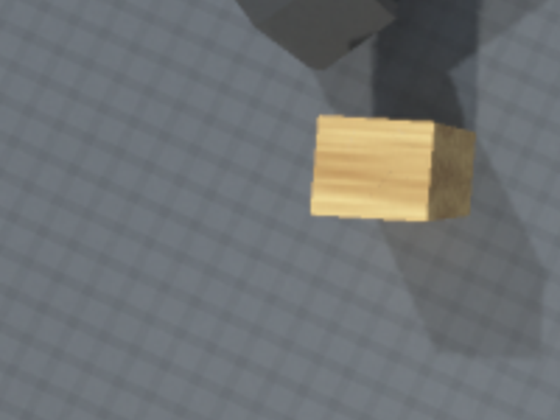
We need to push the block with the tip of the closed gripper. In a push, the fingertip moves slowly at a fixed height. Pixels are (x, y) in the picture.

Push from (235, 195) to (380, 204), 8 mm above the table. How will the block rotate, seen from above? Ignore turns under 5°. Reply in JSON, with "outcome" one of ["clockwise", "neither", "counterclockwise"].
{"outcome": "counterclockwise"}
